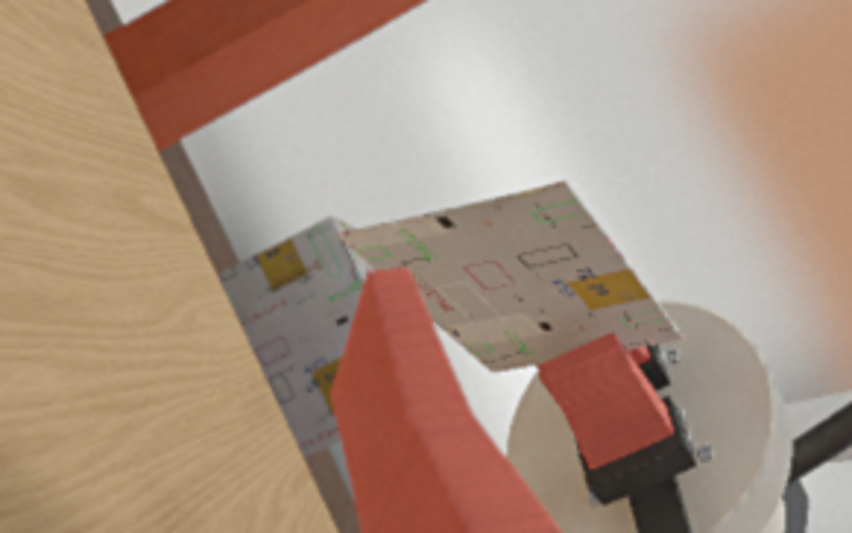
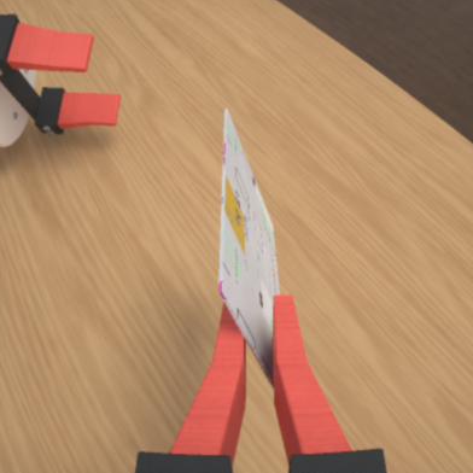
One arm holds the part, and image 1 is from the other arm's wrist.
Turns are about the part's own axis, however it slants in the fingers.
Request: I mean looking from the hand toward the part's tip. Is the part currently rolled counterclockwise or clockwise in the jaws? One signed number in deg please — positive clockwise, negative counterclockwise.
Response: -17.1

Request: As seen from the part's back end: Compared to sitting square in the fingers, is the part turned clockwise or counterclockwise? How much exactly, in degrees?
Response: 17.1° counterclockwise

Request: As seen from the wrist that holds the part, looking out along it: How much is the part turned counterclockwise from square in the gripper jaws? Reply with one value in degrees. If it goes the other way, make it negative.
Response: 17.1

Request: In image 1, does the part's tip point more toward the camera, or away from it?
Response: toward
